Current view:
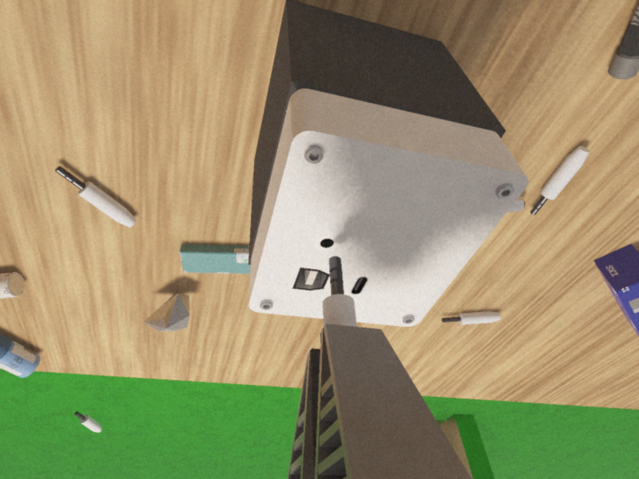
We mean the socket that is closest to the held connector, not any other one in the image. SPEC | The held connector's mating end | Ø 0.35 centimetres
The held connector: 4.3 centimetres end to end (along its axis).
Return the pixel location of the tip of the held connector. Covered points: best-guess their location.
[334, 258]
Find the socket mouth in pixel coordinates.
[326, 243]
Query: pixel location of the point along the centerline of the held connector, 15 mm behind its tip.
[338, 305]
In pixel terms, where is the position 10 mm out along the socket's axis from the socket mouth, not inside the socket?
[330, 270]
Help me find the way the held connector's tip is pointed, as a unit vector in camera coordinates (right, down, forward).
[-0.03, -0.78, 0.62]
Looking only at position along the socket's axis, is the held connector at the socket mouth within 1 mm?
no
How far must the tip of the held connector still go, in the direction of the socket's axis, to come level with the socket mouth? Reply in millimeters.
4.9 mm
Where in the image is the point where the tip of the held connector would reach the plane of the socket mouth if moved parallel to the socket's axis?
[333, 245]
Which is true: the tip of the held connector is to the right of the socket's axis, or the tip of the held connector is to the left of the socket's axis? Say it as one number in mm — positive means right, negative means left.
1.6
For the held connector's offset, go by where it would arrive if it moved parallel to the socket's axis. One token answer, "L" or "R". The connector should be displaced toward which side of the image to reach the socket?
L
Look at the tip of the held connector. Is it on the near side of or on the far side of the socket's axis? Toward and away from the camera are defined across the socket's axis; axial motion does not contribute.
far side
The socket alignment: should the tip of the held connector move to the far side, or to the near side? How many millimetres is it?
near side, 1.3 mm
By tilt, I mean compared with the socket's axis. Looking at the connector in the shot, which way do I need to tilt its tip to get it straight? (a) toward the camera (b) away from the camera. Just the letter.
b
